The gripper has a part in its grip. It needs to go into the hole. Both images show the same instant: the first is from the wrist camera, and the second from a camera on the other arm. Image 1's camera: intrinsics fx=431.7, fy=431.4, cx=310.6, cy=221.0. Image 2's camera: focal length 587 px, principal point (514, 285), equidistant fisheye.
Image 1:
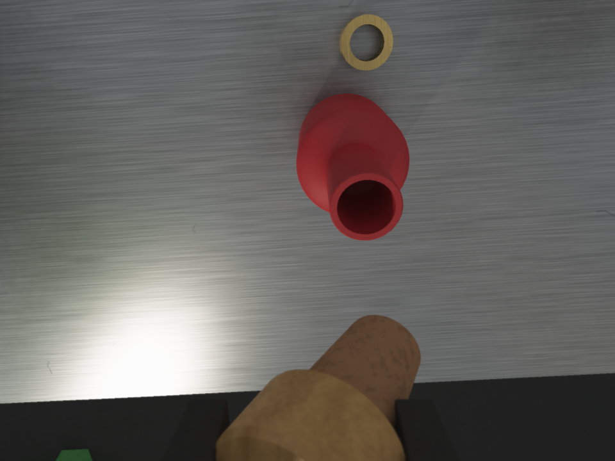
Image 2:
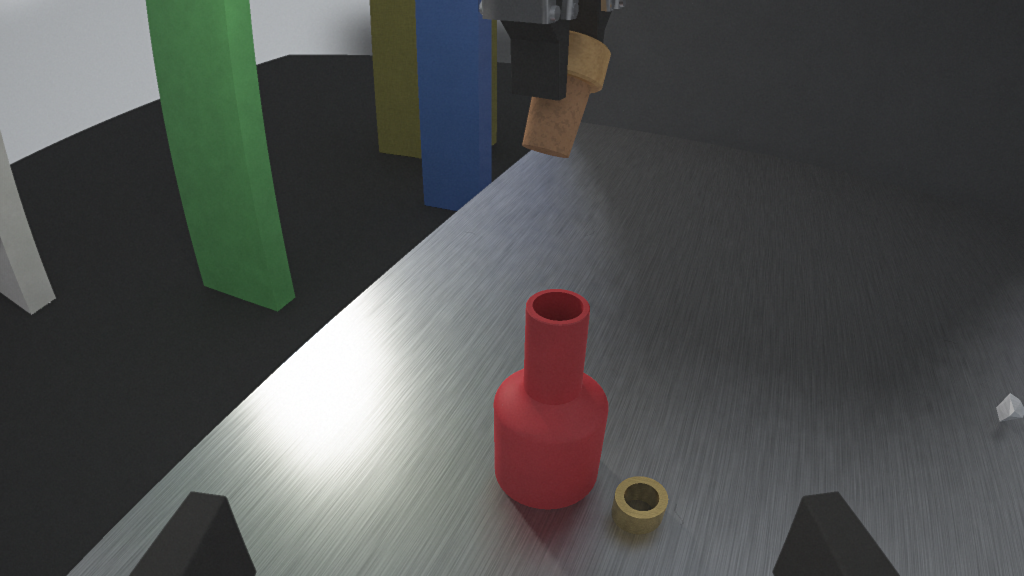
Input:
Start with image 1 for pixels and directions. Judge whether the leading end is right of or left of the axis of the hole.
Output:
Left

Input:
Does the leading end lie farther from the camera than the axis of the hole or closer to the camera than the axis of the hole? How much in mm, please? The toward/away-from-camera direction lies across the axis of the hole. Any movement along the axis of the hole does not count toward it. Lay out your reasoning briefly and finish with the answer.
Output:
Image 1: leading end at (382, 348), hole at (366, 207)
Image 2: leading end at (545, 151), hole at (558, 305)
Let g be the gap along the axis, d the offset away from image 1's camera, and s the offset to the right in image 1
s ≈ -5.4 mm
In image 1 it looks 30.5 mm out along the axis: 0.39 g + 0.92 d + 0.04 s = 30.5
In image 2 it looks 53.0 mm out along the axis: 0.83 g + 0.04 d - 0.56 s = 53.0
Solving: g = 59.8 mm, d = 8.0 mm
Final answer: Farther, 8.0 mm

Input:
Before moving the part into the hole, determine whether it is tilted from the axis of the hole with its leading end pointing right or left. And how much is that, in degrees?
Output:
Right, 27°

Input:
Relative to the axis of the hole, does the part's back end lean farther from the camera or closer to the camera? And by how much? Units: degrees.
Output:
Closer, 11°
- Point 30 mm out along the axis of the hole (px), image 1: (379, 248)
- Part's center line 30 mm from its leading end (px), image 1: (319, 452)
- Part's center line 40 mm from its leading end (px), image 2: (573, 45)
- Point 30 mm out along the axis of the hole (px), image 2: (562, 236)
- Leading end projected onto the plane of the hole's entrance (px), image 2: (539, 296)
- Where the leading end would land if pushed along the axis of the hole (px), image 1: (356, 232)
